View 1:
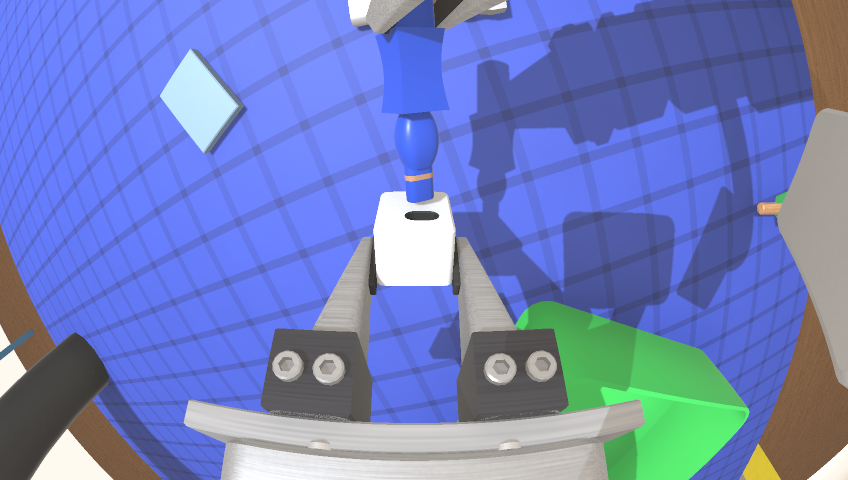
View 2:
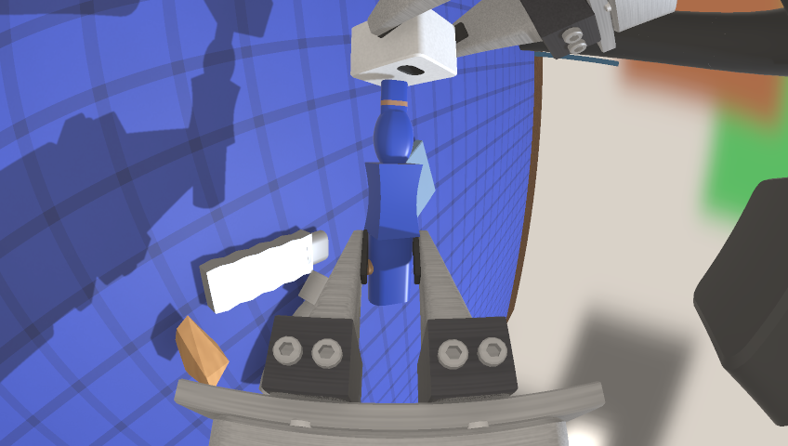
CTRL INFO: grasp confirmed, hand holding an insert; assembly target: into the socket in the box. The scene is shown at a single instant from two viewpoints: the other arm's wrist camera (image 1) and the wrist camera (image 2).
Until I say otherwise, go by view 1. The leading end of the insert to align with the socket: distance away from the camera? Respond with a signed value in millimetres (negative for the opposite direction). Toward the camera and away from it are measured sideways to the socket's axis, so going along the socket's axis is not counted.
-6

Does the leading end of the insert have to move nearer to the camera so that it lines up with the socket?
Yes

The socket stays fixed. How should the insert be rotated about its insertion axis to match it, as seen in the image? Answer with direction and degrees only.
clockwise 28 degrees

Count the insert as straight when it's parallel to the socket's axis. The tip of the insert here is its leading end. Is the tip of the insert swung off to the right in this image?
Yes.

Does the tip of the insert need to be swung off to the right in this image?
No.

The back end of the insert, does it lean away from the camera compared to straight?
Yes

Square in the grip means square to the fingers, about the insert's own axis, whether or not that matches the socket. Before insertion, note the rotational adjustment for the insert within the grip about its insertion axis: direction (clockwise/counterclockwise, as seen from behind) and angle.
Counterclockwise, 22°

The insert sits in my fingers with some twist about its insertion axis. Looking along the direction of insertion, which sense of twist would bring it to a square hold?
Counterclockwise
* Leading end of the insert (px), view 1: (420, 199)
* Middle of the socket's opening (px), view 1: (421, 215)
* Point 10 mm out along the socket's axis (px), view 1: (422, 179)
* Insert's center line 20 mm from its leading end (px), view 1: (415, 125)
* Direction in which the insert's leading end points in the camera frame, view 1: [0.07, 0.90, 0.43]
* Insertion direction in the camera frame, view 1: [0.00, 0.86, 0.50]
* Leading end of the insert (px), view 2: (394, 81)
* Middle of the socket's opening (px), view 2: (410, 70)
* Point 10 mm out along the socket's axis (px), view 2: (411, 104)
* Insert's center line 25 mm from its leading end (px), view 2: (392, 167)
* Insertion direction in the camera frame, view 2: [0.00, -0.99, -0.12]
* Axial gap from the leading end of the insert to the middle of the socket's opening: 2 mm
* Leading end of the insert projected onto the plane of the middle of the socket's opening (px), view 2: (394, 75)
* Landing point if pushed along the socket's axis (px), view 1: (420, 205)
